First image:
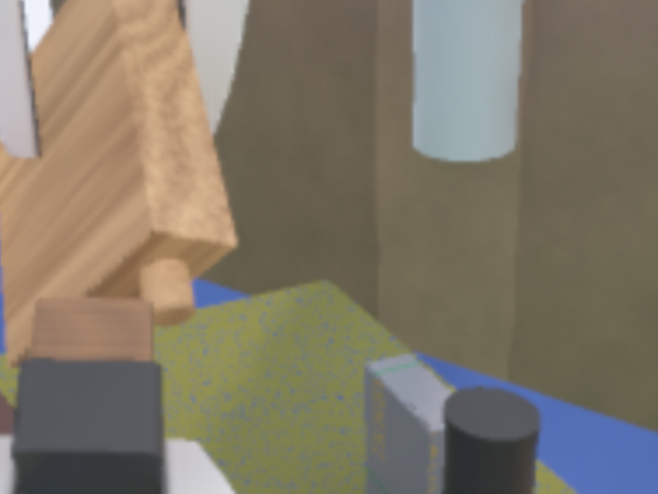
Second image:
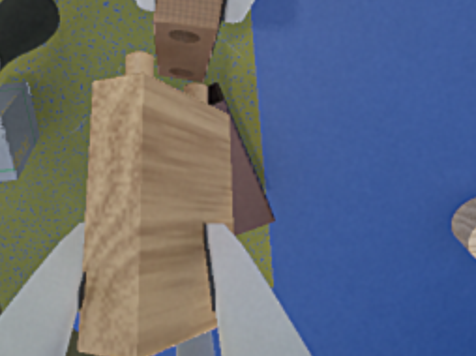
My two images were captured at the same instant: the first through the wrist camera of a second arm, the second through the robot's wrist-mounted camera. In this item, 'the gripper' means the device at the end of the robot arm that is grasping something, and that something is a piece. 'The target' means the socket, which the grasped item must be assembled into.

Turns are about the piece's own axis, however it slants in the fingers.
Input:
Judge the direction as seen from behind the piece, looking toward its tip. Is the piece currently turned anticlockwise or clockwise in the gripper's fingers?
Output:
anticlockwise

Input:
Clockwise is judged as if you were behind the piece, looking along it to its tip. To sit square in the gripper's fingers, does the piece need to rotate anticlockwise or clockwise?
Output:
clockwise

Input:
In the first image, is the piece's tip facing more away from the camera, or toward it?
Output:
toward
